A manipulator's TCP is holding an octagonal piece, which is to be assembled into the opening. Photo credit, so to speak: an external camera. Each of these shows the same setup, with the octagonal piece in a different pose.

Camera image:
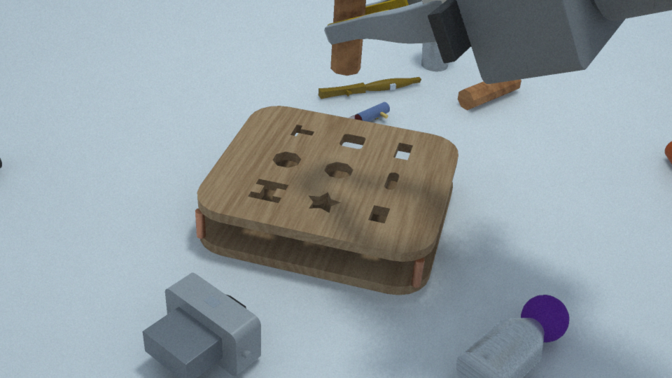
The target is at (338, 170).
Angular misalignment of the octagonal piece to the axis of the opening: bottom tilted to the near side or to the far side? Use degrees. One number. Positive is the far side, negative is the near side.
0.0

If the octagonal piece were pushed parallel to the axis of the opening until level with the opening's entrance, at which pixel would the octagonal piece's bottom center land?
(338, 166)

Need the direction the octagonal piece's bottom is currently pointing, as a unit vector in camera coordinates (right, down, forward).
[-0.05, 0.80, 0.59]

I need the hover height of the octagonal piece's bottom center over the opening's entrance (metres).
0.062

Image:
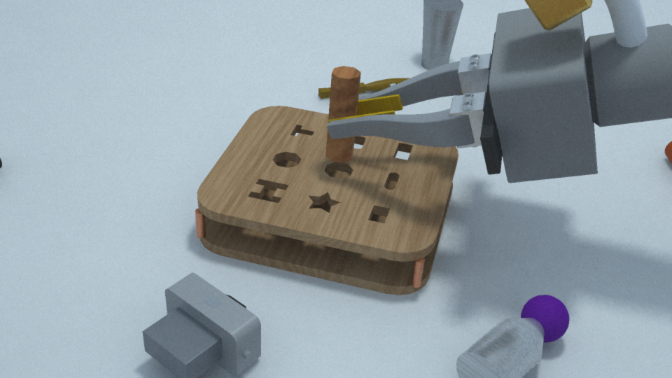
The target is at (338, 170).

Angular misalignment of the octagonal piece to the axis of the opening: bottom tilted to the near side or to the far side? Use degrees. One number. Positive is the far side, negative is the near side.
-2.5

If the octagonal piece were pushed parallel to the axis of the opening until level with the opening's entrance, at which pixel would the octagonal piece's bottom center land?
(338, 164)

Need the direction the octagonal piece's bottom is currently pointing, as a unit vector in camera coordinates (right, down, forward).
[-0.07, 0.83, 0.56]

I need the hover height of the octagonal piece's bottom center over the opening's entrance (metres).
0.006

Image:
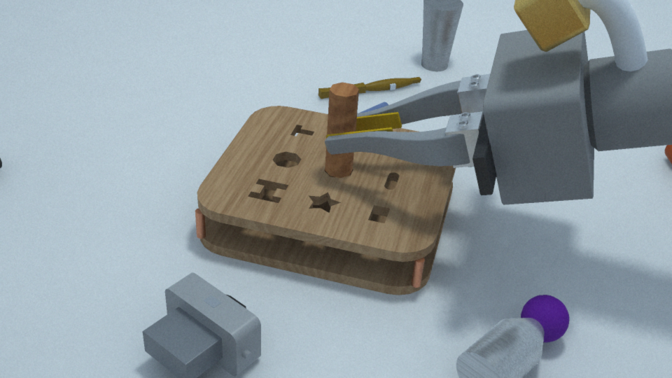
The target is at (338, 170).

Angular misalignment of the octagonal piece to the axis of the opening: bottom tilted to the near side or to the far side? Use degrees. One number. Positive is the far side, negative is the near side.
0.0

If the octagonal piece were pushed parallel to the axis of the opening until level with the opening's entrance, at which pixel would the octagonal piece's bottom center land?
(338, 170)

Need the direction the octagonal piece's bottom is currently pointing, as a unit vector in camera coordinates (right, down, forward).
[-0.05, 0.80, 0.59]

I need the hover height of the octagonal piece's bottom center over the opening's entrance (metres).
0.000

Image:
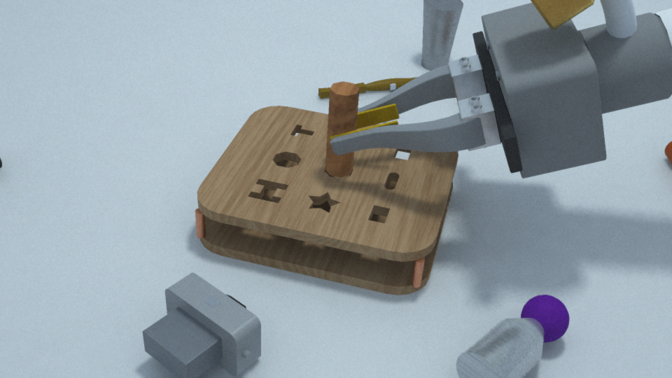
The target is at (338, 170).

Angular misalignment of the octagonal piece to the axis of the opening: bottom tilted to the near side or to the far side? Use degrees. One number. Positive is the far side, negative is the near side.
-0.5

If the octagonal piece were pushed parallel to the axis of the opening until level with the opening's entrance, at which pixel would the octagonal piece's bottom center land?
(338, 170)

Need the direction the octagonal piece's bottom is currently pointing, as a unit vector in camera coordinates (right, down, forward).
[-0.06, 0.81, 0.58]

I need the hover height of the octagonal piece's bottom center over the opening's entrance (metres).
0.000

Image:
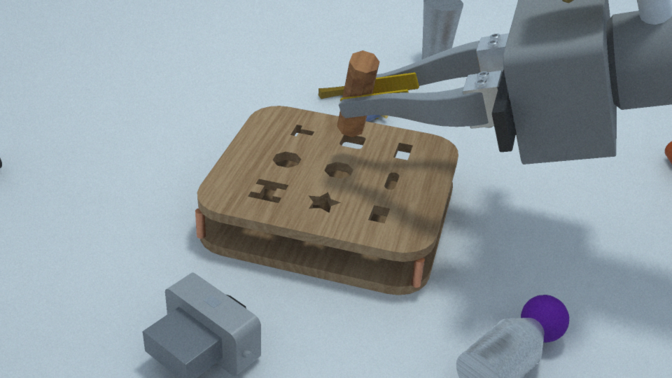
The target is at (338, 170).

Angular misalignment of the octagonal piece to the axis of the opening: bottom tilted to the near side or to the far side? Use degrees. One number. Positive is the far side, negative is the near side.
18.2

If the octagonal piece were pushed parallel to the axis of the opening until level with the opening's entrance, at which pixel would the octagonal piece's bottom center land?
(348, 158)

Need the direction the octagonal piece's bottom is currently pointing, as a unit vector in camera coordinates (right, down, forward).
[-0.12, 0.57, 0.81]

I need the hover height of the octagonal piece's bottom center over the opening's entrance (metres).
0.022

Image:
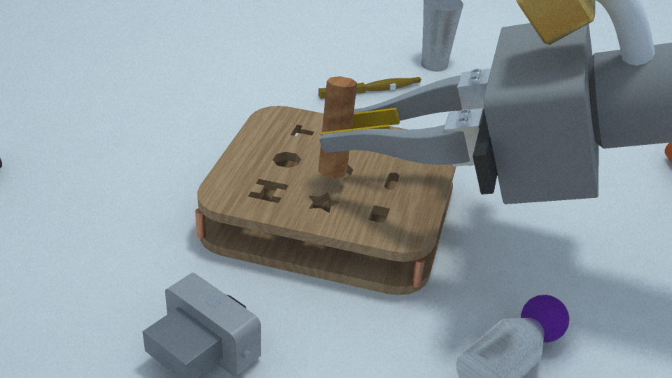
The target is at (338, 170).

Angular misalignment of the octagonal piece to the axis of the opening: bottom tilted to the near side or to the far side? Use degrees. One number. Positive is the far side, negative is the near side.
-8.7

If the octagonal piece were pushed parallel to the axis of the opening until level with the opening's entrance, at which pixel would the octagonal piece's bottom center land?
(331, 185)

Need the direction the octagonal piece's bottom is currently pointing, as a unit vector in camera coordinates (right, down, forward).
[-0.09, 0.88, 0.46]

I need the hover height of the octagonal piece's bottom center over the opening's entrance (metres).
0.009

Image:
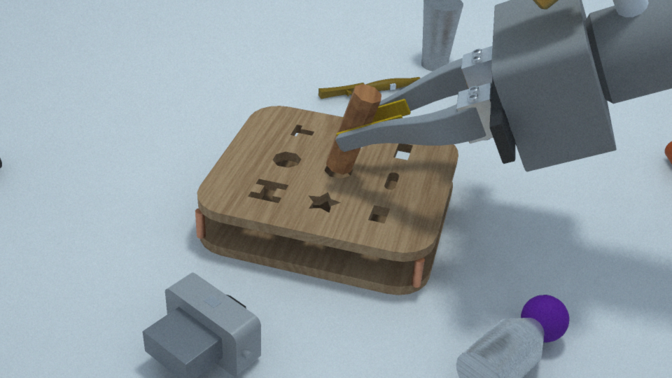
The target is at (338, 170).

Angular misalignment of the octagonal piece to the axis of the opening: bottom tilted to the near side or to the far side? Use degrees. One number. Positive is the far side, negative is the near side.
6.3

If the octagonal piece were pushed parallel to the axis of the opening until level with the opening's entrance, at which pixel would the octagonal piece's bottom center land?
(338, 170)

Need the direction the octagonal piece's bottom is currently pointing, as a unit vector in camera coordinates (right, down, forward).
[-0.29, 0.70, 0.66]

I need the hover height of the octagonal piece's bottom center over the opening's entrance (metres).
0.004

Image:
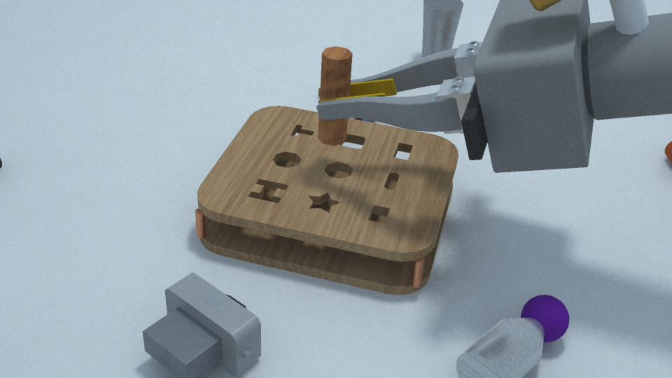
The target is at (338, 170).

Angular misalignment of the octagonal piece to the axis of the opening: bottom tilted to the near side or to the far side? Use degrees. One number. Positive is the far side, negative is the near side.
-0.1

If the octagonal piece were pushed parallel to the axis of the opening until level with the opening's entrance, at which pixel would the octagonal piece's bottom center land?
(330, 167)

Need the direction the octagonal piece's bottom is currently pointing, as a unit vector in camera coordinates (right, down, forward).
[-0.05, 0.81, 0.59]

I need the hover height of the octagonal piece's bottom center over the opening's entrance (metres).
0.020
